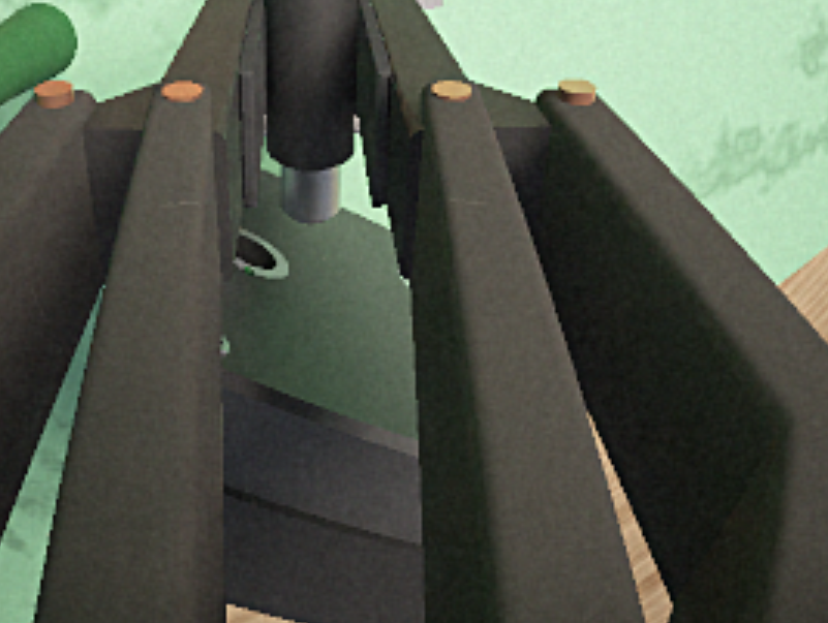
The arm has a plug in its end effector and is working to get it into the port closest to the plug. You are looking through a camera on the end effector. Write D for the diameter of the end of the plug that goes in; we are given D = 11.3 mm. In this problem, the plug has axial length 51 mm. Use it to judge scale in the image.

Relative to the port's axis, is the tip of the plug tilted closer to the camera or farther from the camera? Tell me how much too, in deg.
farther, 18°
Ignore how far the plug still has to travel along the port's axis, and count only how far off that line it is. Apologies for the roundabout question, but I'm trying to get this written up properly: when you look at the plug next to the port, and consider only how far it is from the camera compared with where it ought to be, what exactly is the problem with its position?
It's too far from the camera
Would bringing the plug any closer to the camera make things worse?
No
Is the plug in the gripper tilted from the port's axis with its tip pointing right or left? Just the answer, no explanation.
right
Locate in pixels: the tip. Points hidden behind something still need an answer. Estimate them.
(310, 212)
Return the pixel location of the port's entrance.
(249, 250)
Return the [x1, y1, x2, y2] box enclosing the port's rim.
[221, 232, 276, 269]
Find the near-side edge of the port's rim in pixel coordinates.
(242, 261)
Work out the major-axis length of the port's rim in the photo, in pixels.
62 px
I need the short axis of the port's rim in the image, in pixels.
24 px
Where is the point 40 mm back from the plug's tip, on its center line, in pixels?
(311, 13)
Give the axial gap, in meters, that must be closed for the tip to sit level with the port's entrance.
0.010 m
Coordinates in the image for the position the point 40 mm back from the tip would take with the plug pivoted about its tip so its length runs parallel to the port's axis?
(414, 29)
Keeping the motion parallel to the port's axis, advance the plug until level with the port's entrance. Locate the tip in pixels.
(285, 255)
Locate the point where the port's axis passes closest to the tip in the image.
(274, 206)
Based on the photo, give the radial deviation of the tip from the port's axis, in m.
0.009 m
